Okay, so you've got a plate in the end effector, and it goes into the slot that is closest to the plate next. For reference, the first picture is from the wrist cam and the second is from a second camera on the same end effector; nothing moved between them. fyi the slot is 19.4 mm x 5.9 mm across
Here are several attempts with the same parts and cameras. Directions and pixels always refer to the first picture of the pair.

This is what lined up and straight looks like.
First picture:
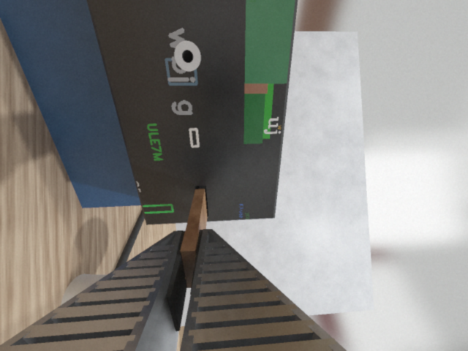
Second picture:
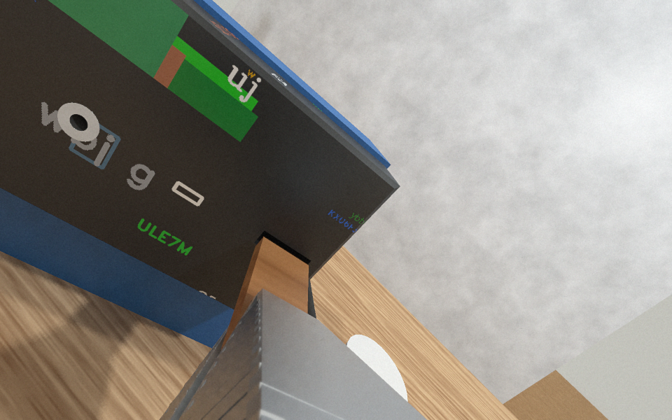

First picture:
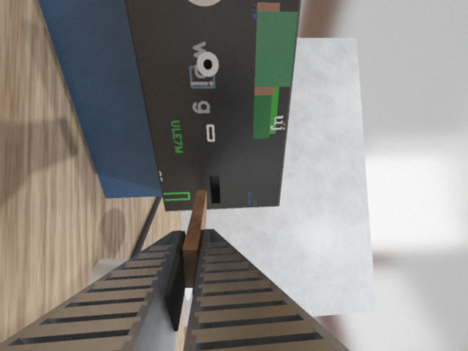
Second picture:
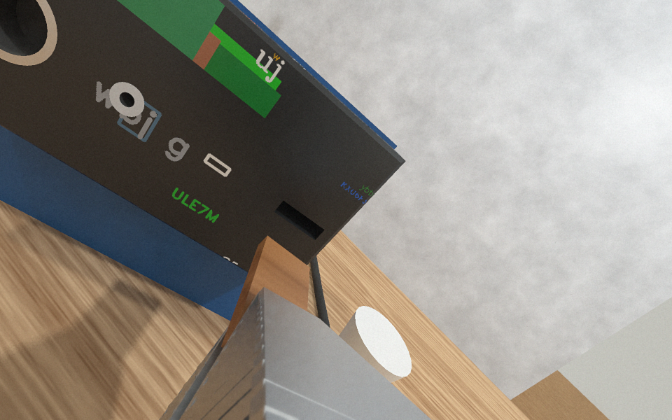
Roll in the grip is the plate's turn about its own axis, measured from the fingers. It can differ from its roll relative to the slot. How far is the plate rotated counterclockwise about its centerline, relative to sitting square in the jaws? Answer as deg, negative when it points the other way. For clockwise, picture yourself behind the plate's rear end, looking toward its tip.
-4
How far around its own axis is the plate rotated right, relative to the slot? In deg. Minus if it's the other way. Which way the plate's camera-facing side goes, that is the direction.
4
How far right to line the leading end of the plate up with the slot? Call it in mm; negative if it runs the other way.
6.3
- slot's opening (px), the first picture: [215, 190]
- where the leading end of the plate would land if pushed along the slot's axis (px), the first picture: [204, 190]

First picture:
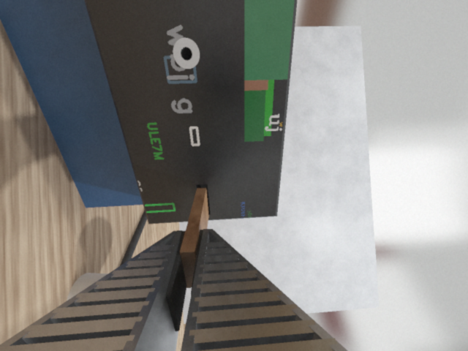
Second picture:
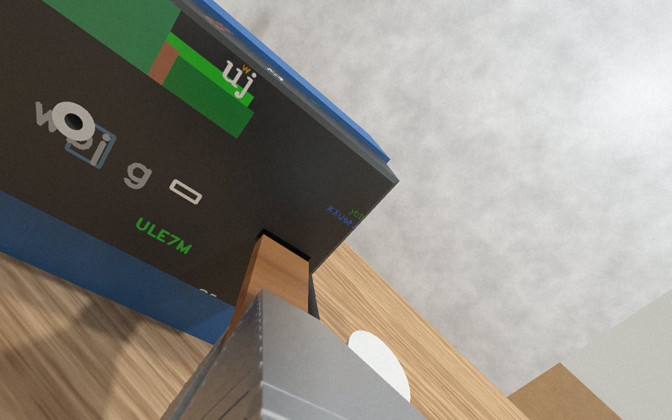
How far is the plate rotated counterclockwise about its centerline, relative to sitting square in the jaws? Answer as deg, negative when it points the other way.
0
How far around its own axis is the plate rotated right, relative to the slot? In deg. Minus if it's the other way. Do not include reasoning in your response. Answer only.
1
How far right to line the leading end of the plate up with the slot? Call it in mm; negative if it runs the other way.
0.0
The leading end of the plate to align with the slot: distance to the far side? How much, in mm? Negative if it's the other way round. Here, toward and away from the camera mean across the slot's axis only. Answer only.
-0.1
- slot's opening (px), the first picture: [203, 200]
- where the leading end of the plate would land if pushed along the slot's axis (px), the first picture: [203, 200]
